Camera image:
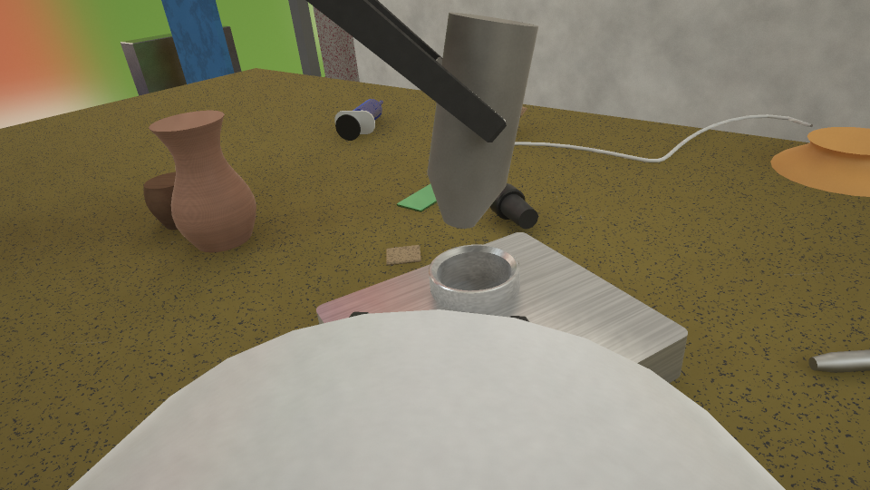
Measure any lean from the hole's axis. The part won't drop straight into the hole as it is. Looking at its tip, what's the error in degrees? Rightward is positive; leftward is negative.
-12.6°

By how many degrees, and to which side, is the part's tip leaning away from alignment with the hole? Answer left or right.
12.6 degrees, left

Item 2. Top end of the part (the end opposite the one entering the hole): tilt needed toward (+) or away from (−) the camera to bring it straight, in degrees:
3.7°

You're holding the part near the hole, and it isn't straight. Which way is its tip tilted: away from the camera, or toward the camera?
toward

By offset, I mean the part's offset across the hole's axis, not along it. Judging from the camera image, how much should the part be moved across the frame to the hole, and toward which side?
4.5 mm toward the right

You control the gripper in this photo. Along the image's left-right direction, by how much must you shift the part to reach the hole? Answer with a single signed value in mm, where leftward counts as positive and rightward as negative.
-4.5 mm

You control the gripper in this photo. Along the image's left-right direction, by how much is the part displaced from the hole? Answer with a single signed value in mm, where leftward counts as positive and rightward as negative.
+4.5 mm

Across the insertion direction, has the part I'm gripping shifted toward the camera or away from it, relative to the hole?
It has shifted toward the camera.

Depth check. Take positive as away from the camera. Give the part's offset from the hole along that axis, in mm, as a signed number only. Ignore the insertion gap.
-7.0
